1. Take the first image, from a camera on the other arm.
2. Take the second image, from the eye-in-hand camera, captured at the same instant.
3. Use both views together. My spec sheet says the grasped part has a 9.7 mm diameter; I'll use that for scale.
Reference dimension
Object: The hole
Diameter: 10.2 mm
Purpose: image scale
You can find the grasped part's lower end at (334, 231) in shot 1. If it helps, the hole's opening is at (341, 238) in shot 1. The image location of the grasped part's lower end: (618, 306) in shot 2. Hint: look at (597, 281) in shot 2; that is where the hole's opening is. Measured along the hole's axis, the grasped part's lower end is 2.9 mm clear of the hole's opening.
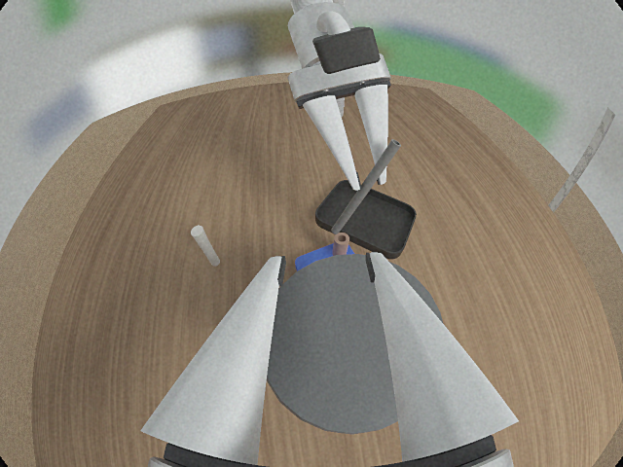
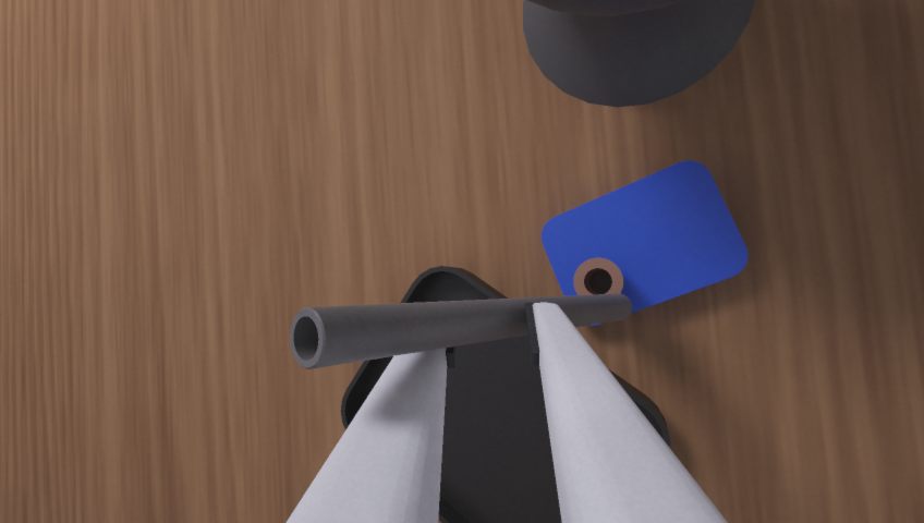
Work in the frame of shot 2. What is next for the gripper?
Tilt the grasped part's back end 20.5 deg right, pivoting on its leading end. Shift the grasped part 7.4 mm left and 9.2 mm up in the image. Then slide it straight in.
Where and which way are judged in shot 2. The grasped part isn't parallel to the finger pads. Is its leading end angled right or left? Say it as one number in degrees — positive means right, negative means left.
36.0
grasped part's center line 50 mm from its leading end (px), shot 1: (355, 202)
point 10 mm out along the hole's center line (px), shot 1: (342, 233)
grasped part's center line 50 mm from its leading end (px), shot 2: (551, 313)
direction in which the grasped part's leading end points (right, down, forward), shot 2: [0.63, 0.03, 0.77]
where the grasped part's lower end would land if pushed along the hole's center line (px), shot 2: (618, 306)
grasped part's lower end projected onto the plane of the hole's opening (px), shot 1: (334, 232)
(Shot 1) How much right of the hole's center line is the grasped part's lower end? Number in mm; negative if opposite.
-9.4
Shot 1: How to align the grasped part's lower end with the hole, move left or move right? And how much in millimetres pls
right, 9.4 mm
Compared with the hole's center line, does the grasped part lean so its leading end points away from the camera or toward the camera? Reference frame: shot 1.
toward
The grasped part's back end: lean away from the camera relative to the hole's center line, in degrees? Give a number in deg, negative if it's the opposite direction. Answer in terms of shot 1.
5.1
